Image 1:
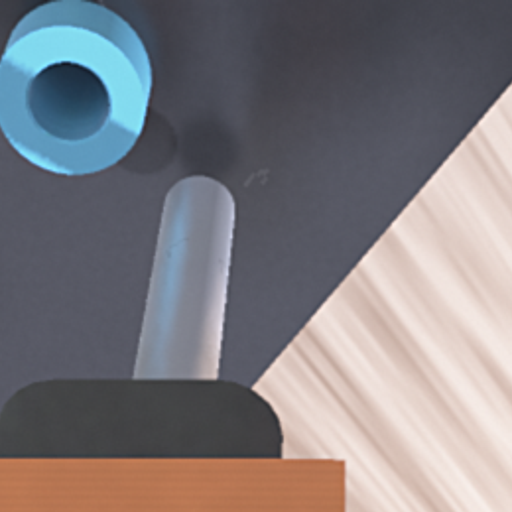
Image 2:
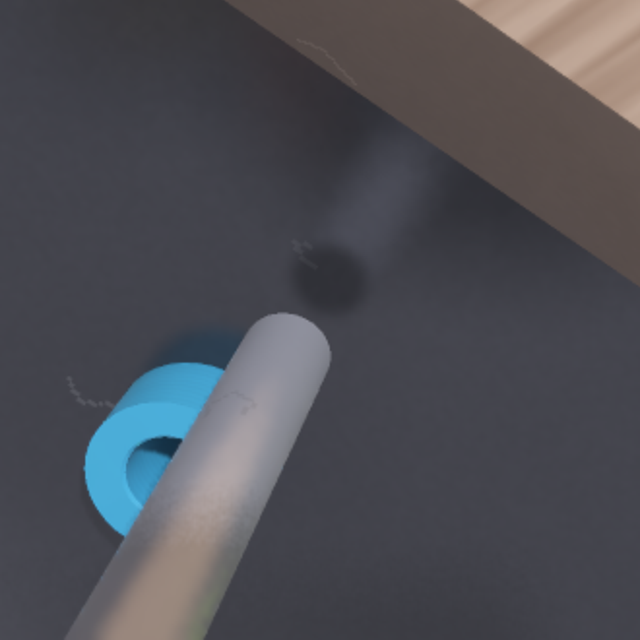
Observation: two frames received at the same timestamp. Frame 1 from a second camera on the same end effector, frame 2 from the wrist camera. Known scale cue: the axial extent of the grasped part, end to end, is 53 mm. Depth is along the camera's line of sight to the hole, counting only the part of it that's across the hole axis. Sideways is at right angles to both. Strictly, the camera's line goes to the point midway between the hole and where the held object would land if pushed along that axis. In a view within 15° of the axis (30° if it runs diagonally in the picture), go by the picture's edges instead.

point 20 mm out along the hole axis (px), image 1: [30, 227]
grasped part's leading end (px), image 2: [286, 353]
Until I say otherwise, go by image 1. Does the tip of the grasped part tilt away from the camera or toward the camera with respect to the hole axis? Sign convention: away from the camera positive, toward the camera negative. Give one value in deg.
-1
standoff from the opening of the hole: 0 mm
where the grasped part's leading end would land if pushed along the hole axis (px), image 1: [199, 207]
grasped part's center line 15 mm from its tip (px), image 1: [185, 309]
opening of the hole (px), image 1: [68, 102]
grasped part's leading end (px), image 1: [199, 209]
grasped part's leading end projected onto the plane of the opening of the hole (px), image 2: [287, 351]
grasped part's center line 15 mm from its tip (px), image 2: [216, 487]
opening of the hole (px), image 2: [170, 479]
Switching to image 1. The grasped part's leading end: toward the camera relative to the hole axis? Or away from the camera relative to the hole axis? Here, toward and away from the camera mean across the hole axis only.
away
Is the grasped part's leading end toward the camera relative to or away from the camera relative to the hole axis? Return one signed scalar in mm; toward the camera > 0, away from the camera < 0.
-6
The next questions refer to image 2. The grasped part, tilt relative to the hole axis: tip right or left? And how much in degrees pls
1 degree left
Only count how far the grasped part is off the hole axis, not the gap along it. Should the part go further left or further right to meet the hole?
left
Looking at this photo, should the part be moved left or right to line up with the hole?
It should be moved left.
